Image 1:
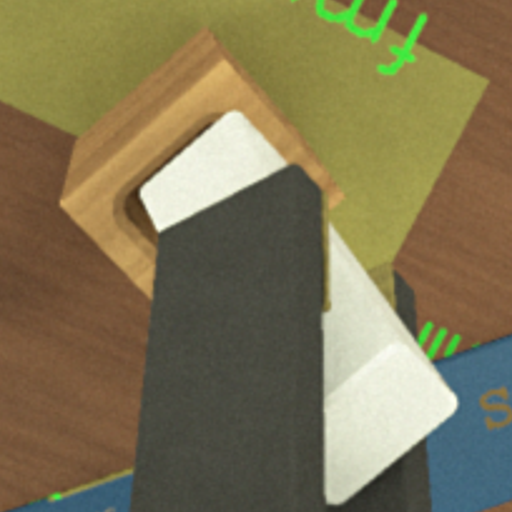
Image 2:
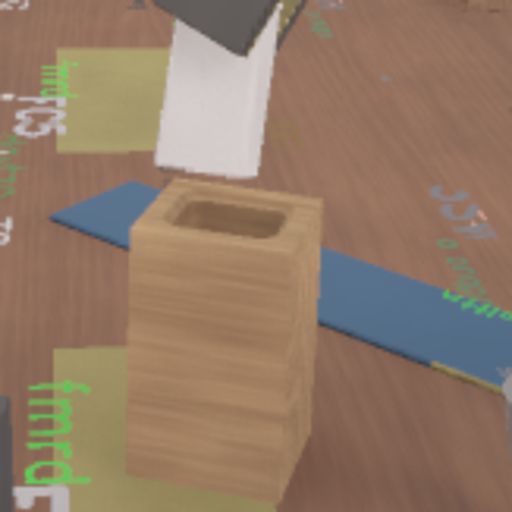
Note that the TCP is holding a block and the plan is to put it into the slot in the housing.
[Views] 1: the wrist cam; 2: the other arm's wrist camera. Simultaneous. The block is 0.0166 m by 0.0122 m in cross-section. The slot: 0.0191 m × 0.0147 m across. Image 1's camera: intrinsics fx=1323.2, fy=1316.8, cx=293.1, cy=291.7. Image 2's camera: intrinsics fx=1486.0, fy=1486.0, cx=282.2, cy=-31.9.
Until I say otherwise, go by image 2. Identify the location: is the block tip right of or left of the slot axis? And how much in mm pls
left, 5 mm
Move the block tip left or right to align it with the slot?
right
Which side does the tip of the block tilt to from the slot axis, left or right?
left
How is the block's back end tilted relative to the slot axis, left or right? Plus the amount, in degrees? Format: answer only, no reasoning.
right, 6°
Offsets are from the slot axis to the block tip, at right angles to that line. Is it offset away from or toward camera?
Toward
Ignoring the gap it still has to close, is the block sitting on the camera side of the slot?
Yes
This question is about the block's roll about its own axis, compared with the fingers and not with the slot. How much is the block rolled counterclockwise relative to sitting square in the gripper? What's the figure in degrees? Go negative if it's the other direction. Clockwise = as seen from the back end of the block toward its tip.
0
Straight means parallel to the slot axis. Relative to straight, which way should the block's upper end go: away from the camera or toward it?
Its upper end should go toward the camera.
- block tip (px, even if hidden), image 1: (213, 178)
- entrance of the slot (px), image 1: (204, 200)
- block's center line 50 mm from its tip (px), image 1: (353, 407)
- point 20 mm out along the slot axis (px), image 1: (212, 236)
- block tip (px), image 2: (206, 172)
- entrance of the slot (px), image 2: (229, 213)
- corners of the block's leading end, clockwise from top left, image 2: (156, 166), (173, 165), (254, 177), (239, 178)
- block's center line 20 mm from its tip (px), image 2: (221, 61)
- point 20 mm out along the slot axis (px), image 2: (233, 109)
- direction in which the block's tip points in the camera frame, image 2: [-0.14, 0.99, -0.10]
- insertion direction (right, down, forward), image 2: [-0.04, 0.97, 0.25]
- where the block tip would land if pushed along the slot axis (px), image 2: (204, 217)
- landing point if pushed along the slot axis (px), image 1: (209, 164)
